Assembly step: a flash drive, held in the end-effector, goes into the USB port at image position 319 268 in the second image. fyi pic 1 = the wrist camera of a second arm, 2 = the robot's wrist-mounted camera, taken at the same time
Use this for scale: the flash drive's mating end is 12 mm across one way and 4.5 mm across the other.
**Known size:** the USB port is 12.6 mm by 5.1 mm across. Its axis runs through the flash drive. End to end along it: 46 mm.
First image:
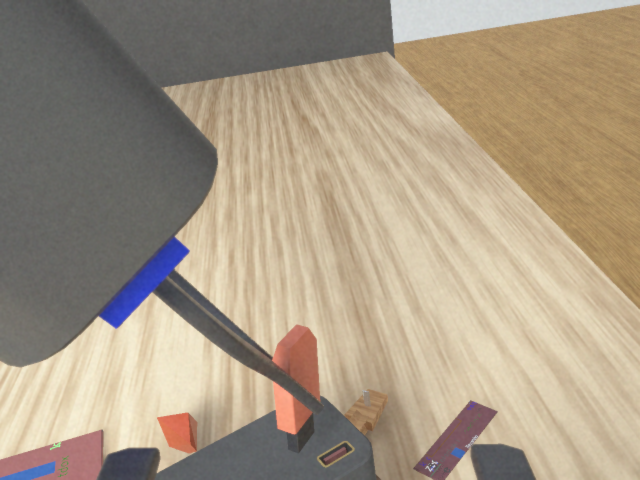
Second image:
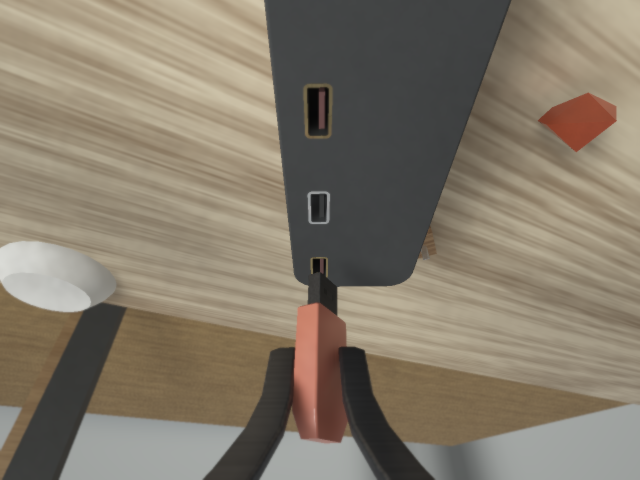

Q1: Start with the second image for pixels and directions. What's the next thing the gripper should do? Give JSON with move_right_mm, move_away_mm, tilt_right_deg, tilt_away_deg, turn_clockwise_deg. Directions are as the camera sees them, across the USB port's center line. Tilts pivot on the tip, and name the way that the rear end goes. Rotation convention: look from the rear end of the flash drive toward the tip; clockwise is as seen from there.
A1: {"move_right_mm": -1.4, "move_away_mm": 12.2, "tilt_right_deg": 2, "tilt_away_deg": -5, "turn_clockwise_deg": 29}
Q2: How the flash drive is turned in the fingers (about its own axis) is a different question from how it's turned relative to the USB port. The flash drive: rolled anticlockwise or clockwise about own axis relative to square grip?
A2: anticlockwise
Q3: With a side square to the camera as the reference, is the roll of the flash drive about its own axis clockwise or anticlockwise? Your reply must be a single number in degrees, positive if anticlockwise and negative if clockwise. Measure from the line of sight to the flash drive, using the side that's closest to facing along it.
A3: +29
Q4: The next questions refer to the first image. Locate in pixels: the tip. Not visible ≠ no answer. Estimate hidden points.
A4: [301, 441]
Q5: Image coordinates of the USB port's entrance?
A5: [335, 453]
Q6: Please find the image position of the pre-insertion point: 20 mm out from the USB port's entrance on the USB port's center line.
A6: [329, 414]
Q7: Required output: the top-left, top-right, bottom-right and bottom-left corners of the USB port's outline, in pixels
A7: [318, 458], [345, 441], [353, 449], [325, 466]
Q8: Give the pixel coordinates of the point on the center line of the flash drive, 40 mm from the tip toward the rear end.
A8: [294, 351]
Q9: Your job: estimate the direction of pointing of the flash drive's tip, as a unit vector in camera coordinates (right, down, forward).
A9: [0.05, 0.89, 0.45]
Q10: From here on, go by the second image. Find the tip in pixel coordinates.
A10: [323, 280]
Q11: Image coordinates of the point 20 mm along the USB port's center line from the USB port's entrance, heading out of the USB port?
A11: [319, 315]
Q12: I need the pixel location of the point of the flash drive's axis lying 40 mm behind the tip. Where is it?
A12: [321, 413]
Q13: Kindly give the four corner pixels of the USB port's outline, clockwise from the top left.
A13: [312, 258], [326, 258], [325, 277], [313, 277]
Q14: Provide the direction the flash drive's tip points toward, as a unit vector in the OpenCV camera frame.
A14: [0.02, -0.82, 0.57]
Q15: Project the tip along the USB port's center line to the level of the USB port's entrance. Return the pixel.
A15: [322, 248]
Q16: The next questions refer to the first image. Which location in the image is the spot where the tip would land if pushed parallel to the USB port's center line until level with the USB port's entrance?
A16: [306, 468]
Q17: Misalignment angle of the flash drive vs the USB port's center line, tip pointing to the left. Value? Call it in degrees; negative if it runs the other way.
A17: +5
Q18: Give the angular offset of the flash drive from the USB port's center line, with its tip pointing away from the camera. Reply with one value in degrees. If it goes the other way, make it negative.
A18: -1
